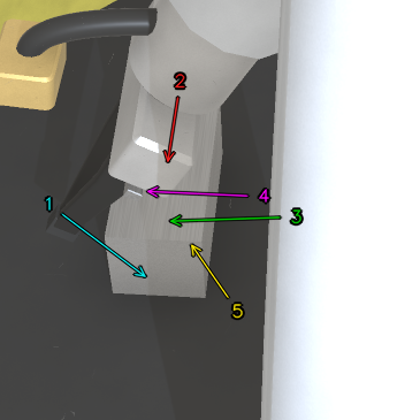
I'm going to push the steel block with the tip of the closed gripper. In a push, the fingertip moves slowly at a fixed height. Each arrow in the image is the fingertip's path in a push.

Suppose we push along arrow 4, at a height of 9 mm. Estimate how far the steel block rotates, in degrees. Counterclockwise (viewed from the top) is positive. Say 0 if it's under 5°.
35
